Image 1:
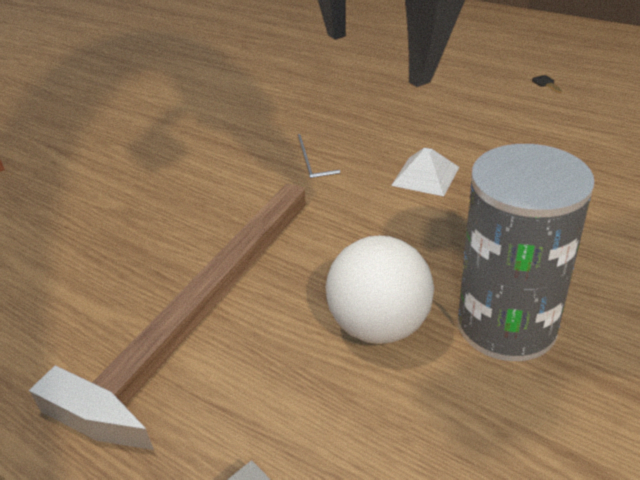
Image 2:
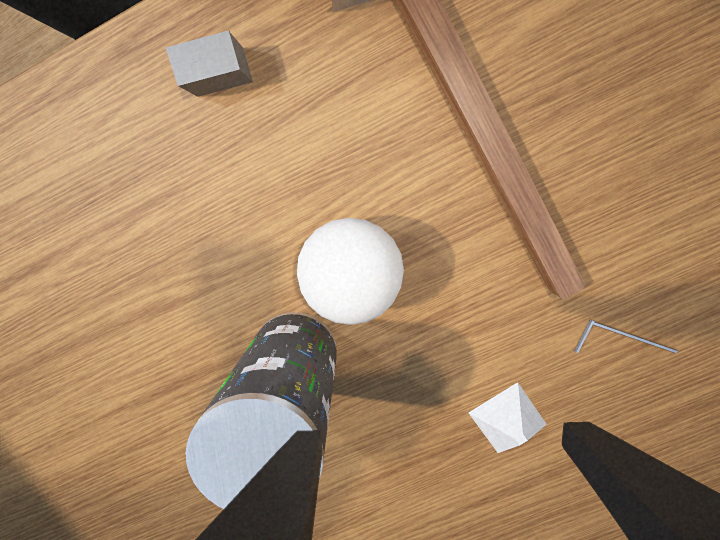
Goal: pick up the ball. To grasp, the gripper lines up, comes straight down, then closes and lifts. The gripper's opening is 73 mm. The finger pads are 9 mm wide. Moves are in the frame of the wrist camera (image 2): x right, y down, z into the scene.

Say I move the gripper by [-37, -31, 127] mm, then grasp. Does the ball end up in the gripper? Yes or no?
No
